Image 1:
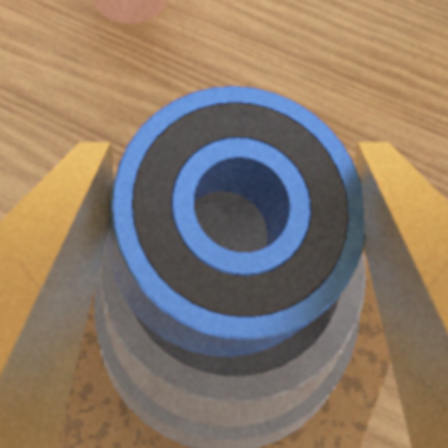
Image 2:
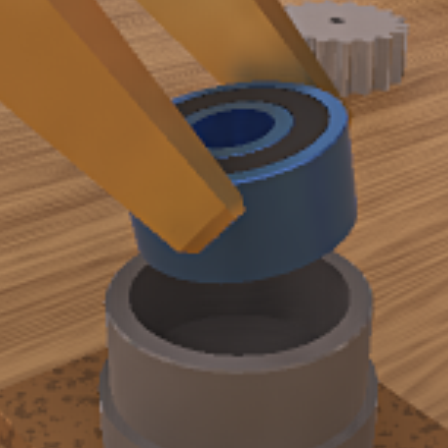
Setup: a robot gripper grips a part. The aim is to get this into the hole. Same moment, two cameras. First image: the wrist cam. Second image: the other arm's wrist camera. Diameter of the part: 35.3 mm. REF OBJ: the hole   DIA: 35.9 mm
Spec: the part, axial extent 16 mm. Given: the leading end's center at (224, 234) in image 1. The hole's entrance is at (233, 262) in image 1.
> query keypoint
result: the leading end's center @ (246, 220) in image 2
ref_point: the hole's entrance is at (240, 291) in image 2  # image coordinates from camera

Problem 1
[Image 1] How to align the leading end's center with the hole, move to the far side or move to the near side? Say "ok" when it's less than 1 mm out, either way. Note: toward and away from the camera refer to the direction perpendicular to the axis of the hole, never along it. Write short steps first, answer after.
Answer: Image 1: leading end at (224, 234), hole at (233, 262)
Image 2: leading end at (246, 220), hole at (240, 291)
Let g be the gap along the axis, d the offset away from image 1's camera, and s the offset to the right in image 1
s ≈ -2.2 mm
In image 1 it looks 3.8 mm out along the axis: 0.35 g + 0.93 d + 0.02 s = 3.8
In image 2 it looks 11.2 mm out along the axis: 0.85 g - 0.3 d - 0.43 s = 11.2
Solving: g = 11.9 mm, d = -0.4 mm
Answer: ok
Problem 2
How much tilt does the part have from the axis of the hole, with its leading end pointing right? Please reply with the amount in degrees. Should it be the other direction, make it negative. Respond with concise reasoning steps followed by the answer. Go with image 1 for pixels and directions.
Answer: Leading end at (224, 234)
10 mm back along its center line: (234, 215)
If it were straight, that would be at (227, 207)
The difference has a component of 8.5 px right
At about 7.03 px/mm, that's 8.5 / 7.03 = 1.2 mm
Its upper end leans asin(1.2 / 10) = 7° that way, so its leading end points left
Answer: -7
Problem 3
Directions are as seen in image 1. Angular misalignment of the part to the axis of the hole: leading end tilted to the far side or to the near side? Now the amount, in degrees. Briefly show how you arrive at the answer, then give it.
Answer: Leading end at (224, 234)
10 mm back along its center line: (234, 215)
If it were straight, that would be at (227, 207)
The difference has a component of 7.2 px to the near side
At about 6.55 px/mm, that's 7.2 / 6.55 = 1.1 mm
Its upper end leans asin(1.1 / 10) = 6° that way, so its leading end points to the far side
Answer: 6° to the far side
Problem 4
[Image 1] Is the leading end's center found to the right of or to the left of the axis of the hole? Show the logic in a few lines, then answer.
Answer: Leading end at (224, 234), hole at (233, 262)
Gap along the axis ≈ 11.9 mm
Pushed straight in, it lands at (220, 262)
Its miss has a component of 13.3 px left
Scale that way ≈ 6.14 px/mm
Offset = 13.3 / 6.14 = 2.2 mm
Answer: Left
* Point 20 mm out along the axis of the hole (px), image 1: (242, 212)
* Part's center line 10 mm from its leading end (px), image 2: (236, 163)
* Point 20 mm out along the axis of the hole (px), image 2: (241, 179)
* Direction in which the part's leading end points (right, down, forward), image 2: [0.12, 0.84, 0.54]
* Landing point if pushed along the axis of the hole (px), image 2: (246, 285)
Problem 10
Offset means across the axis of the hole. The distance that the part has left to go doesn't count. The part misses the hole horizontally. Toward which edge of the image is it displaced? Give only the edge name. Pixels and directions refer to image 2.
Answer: right
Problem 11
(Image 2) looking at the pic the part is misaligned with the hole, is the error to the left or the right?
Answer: to the right
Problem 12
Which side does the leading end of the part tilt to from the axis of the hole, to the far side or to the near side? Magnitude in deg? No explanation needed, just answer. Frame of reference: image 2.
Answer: 2° to the far side
